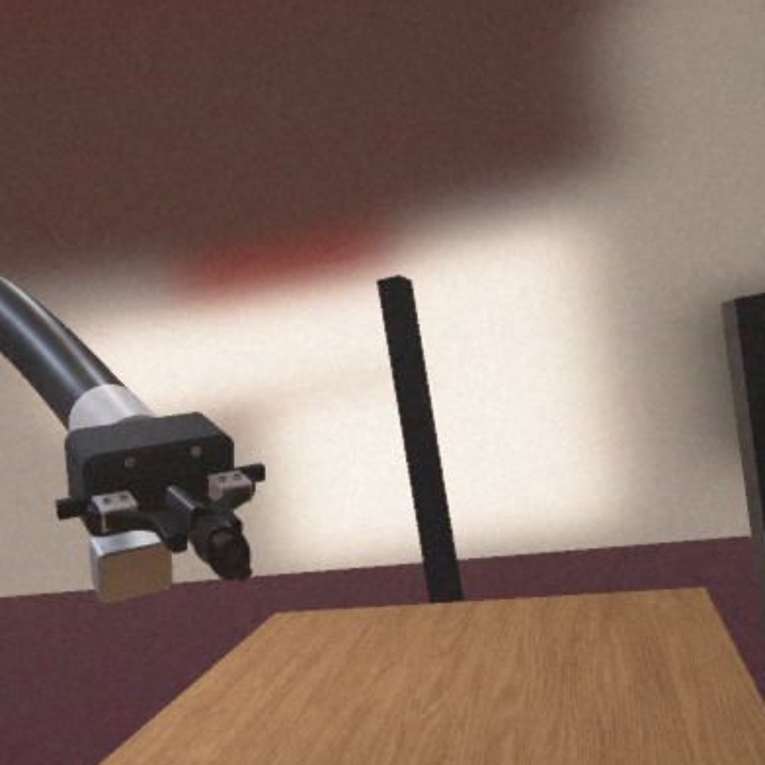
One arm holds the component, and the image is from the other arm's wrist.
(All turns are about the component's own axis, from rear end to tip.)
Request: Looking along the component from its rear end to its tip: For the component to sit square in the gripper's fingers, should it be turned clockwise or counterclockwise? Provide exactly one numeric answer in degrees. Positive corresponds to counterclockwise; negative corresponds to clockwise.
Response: 27
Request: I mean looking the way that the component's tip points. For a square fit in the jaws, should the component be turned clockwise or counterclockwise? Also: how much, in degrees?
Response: counterclockwise, 27°
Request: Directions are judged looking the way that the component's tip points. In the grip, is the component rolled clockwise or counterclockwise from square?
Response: clockwise
